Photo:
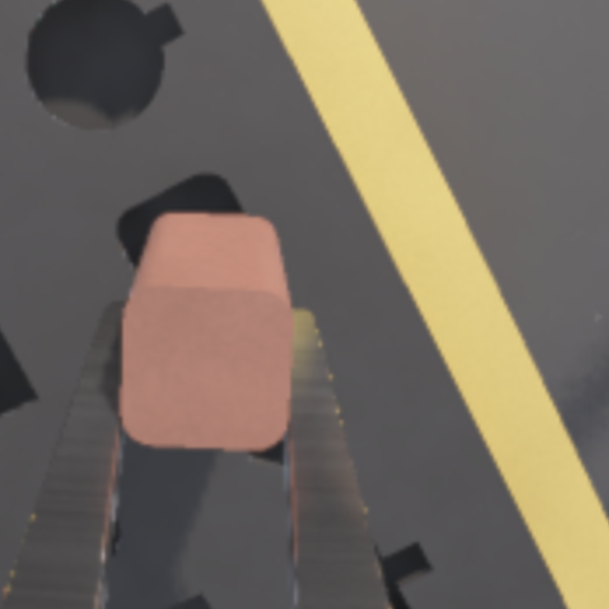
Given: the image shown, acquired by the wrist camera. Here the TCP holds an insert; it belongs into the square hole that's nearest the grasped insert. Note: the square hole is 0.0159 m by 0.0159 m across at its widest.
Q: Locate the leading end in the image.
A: [211, 277]

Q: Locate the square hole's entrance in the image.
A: [191, 247]

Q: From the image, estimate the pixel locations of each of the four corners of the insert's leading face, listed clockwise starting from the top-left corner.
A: [150, 211], [278, 217], [272, 340], [146, 334]

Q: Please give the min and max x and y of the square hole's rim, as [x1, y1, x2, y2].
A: [105, 162, 276, 330]

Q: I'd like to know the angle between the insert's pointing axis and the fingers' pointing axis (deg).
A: 22

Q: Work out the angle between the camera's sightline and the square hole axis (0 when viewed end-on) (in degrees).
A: 11

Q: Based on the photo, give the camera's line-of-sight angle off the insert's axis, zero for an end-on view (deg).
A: 13

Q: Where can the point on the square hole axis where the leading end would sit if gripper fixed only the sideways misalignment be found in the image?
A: [189, 261]

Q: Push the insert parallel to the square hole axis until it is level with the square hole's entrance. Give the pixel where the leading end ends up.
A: [212, 262]

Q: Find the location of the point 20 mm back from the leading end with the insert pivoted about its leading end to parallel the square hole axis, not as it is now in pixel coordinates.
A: [210, 318]

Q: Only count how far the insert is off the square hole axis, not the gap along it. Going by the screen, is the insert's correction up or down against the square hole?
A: The correction is up on the screen.

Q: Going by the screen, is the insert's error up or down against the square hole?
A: The error is down on the screen.

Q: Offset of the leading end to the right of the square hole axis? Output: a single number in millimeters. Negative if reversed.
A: 3

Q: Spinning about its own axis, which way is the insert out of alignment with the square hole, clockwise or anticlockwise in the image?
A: It's out clockwise.

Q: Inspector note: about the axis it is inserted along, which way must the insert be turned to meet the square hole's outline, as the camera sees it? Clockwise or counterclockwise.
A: counterclockwise
